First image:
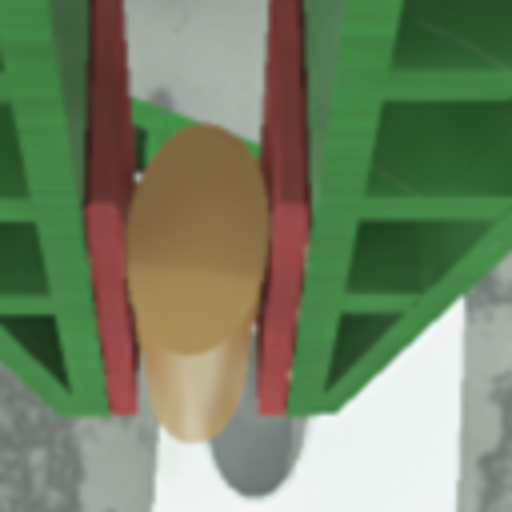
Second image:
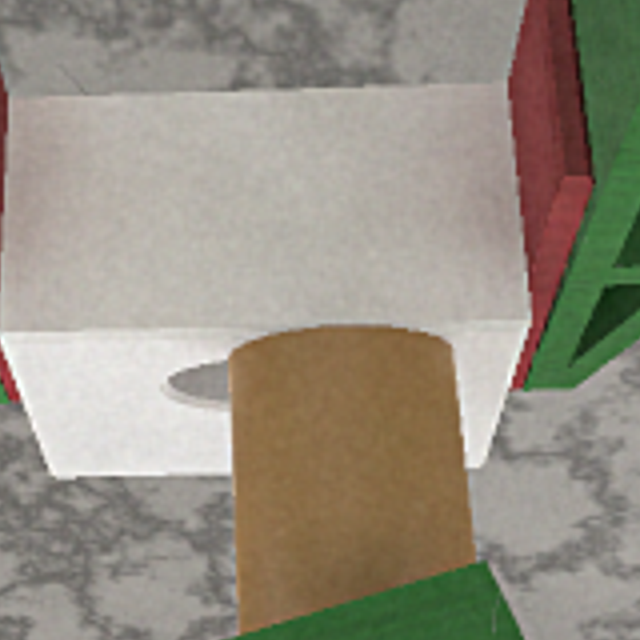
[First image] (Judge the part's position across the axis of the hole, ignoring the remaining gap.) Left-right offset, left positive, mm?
6.2 mm

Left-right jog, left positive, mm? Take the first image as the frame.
-6.2 mm

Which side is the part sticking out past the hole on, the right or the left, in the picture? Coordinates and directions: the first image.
left

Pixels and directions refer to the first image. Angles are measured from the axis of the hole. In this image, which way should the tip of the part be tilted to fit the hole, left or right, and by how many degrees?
Left, 2 degrees

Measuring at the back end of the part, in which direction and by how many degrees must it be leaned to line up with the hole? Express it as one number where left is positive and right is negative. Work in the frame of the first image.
-2°

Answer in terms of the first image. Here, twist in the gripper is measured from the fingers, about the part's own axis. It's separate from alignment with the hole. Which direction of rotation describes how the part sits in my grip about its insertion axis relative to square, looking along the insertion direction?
Clockwise

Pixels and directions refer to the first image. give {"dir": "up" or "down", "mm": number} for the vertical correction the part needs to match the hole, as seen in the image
{"dir": "down", "mm": 5.3}

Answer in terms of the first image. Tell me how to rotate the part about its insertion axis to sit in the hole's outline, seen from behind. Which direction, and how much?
Counterclockwise, 3 degrees

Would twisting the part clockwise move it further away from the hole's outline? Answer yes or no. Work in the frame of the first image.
Yes
